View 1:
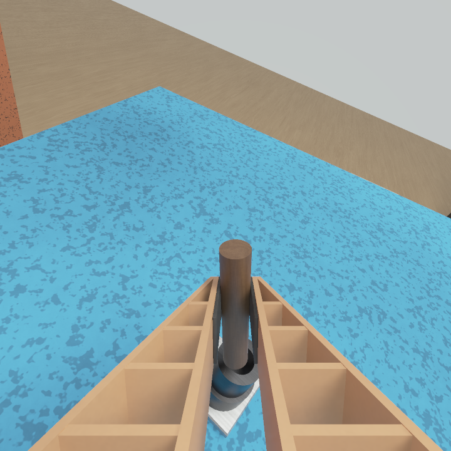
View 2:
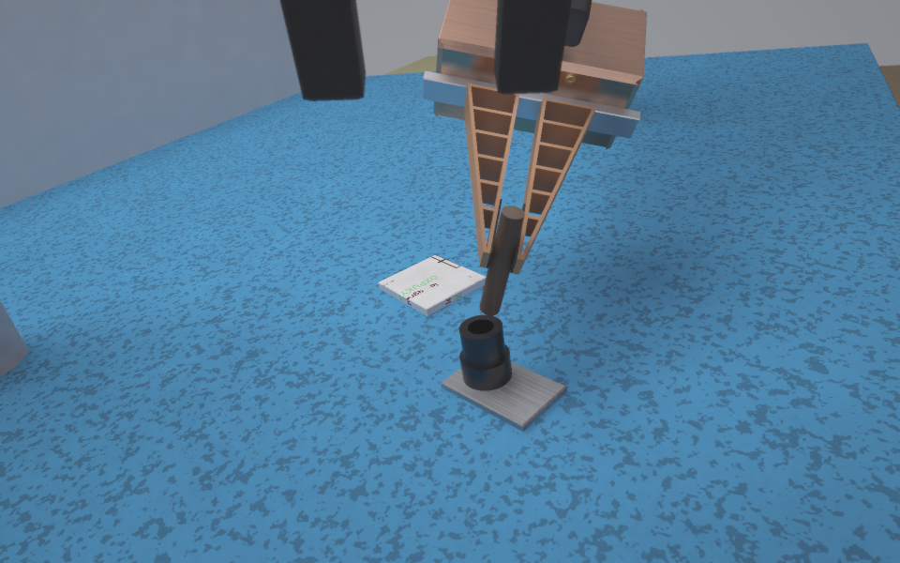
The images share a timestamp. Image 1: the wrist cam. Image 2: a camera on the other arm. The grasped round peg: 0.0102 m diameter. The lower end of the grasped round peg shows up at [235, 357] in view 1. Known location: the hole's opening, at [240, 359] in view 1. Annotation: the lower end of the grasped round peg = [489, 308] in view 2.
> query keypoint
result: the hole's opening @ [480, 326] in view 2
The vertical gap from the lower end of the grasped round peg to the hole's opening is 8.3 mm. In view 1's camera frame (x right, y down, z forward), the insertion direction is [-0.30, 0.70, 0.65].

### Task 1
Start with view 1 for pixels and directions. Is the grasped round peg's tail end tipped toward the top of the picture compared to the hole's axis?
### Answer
Yes
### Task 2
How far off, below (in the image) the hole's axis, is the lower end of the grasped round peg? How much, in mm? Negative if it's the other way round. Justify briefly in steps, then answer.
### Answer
Tip at [235, 357], hole at [240, 359]
Gap along the axis ≈ 8.3 mm
Pushed straight in, it lands at [229, 365]
Its miss has a component of 7.7 px toward the bottom of the picture
Scale that way ≈ 2.33 px/mm
Offset = 7.7 / 2.33 = 3.3 mm
Answer: 3.3
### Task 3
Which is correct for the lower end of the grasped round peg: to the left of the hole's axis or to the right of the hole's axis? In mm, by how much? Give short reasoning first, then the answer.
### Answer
Tip at [235, 357], hole at [240, 359]
Gap along the axis ≈ 8.3 mm
Pushed straight in, it lands at [229, 365]
Its miss has a component of 11.1 px left
Scale that way ≈ 2.2 px/mm
Offset = 11.1 / 2.2 = 5.0 mm
Answer: Left, 5.0 mm
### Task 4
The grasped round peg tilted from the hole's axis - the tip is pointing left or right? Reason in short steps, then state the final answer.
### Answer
Tip at [235, 357]
50 mm back along its center line: [235, 265]
If it were straight, that would be at [284, 290]
The difference has a component of 44.9 px left
At about 3.08 px/mm, that's 44.9 / 3.08 = 14.6 mm
Its tail end leans asin(14.6 / 50) = 17° that way, so its tip points right
Answer: Right
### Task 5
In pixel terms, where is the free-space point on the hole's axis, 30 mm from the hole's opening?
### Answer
[265, 327]
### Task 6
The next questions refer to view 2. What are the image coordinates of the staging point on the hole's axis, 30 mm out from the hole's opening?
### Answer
[473, 273]
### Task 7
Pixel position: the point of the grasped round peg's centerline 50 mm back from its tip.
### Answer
[510, 224]
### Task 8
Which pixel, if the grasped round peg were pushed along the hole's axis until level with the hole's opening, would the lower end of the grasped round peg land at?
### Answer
[491, 322]
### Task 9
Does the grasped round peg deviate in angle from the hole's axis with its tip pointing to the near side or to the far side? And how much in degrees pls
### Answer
Far side, 12°
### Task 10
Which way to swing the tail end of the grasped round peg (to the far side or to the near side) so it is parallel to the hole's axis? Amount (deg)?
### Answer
Far side, 12°
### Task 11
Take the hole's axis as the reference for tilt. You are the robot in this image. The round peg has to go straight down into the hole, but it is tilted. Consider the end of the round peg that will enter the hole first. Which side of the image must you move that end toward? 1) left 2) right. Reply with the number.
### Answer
2
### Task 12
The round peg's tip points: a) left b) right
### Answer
a
